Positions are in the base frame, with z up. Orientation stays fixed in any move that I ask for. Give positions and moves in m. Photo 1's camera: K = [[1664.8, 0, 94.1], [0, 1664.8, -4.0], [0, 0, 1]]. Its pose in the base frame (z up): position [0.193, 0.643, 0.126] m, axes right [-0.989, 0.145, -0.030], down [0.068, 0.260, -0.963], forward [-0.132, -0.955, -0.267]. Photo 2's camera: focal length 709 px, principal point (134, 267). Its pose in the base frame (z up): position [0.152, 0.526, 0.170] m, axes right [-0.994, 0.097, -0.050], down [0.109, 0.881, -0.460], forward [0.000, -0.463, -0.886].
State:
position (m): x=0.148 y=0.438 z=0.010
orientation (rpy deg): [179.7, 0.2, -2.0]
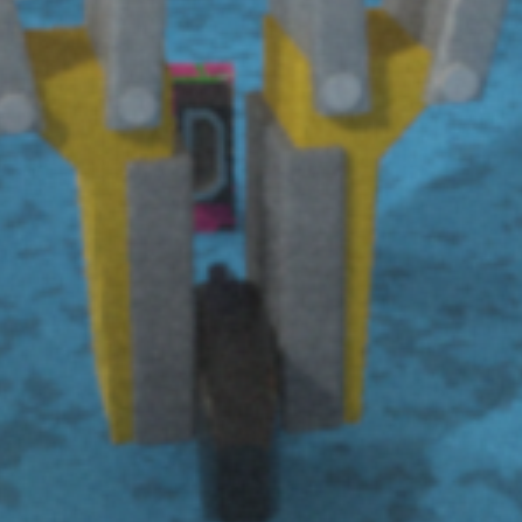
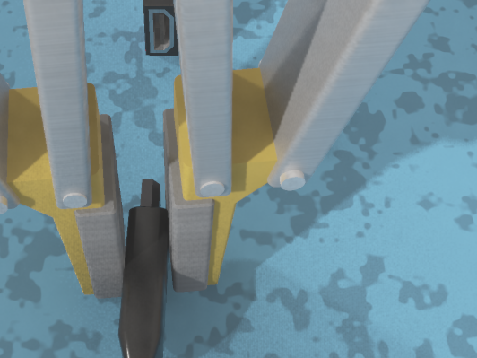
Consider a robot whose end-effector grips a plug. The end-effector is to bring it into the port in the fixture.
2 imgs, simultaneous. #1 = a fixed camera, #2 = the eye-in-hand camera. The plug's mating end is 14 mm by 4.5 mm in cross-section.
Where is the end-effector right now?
x=0.148 y=0.438 z=0.010

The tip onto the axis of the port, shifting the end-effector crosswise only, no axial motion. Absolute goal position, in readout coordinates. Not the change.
x=0.148 y=0.438 z=0.013
